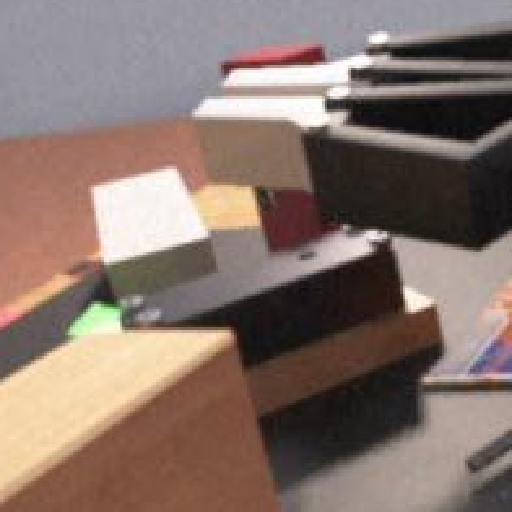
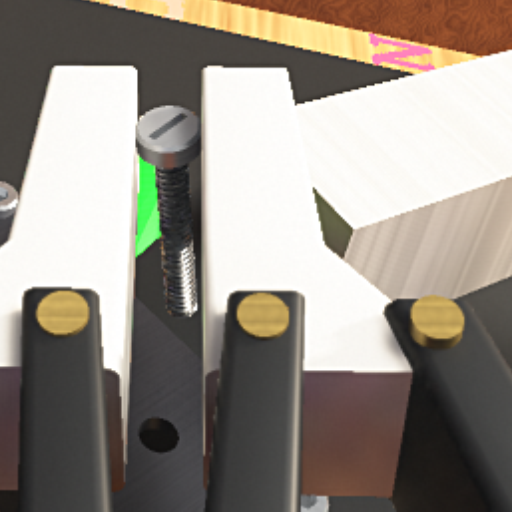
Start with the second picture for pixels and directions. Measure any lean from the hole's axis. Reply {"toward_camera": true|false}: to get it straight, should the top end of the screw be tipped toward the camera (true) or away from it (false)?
{"toward_camera": false}
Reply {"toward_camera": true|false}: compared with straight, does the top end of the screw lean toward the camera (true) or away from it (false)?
{"toward_camera": true}
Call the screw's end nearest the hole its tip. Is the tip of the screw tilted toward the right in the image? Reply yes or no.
yes
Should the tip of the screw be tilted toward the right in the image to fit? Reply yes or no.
no
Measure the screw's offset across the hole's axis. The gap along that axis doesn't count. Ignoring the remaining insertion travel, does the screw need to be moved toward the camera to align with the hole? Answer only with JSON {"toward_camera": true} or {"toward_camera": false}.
{"toward_camera": true}
